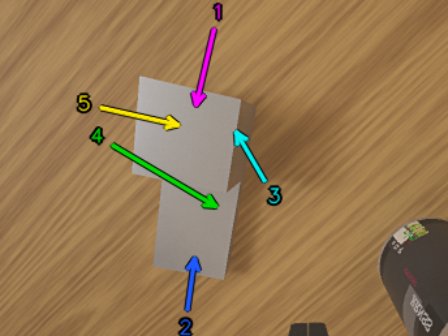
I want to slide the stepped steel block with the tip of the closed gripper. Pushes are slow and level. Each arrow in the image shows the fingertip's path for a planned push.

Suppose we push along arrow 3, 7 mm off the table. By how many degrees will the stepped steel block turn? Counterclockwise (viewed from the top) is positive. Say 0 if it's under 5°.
16

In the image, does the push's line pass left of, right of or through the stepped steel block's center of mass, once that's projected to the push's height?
Right of it

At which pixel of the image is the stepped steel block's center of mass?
(200, 163)

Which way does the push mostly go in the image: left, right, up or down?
up

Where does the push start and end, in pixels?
From (264, 180) to (236, 132)
